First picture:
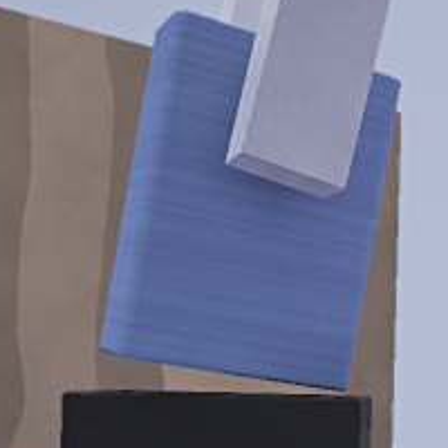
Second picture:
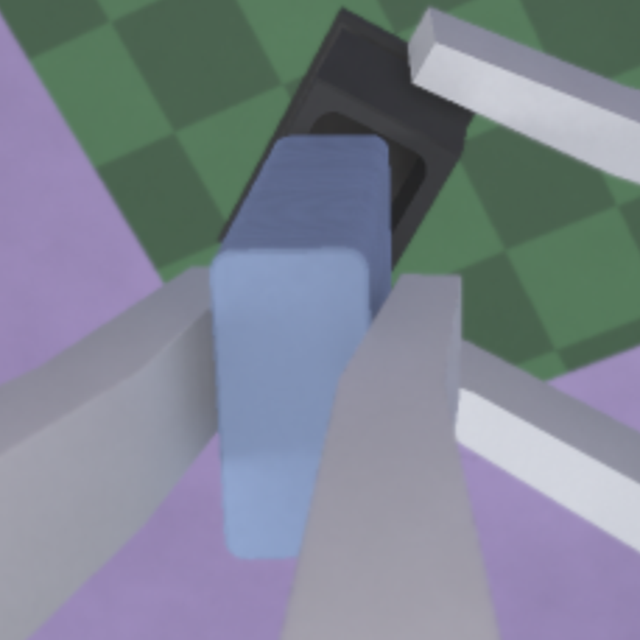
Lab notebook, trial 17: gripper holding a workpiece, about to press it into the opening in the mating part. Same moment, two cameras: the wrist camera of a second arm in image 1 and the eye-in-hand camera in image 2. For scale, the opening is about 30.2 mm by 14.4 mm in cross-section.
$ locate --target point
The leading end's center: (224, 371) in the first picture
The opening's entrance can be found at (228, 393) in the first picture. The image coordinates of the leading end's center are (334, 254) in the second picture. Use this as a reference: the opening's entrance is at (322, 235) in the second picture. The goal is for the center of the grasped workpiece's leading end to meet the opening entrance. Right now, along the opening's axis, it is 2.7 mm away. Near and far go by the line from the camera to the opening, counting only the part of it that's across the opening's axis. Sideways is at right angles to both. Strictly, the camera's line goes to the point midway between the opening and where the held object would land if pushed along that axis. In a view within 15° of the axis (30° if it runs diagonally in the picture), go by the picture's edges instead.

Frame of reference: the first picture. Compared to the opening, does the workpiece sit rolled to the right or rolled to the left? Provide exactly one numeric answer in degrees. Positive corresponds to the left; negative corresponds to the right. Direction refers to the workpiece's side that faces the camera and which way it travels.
-29
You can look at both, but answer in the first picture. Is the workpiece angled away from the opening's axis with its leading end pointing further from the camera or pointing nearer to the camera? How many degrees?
3 degrees further
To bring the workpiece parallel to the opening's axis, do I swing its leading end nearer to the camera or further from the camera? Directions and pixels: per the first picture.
nearer
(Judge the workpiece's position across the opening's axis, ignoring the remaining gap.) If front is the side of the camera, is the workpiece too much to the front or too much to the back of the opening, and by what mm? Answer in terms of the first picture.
Too much to the front, 2.1 mm.
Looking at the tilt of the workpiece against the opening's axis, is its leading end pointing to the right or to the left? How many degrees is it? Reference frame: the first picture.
8 degrees left
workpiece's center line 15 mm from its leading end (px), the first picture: (245, 252)
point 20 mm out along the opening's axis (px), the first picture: (232, 234)
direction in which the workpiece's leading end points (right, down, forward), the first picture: [-0.17, 0.98, 0.00]
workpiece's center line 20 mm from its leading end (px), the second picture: (317, 320)
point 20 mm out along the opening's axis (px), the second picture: (288, 319)
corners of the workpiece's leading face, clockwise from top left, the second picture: (272, 135), (388, 134), (393, 367), (282, 370)
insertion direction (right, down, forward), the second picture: [0.00, -0.34, 0.94]
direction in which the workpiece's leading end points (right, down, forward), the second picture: [-0.08, -0.22, 0.97]
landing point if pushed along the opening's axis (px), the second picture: (338, 244)
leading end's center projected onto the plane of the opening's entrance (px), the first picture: (224, 393)
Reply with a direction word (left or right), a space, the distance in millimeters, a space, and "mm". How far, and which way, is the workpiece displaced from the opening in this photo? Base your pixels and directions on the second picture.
right 2.2 mm
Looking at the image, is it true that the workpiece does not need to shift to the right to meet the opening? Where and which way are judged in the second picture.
Yes
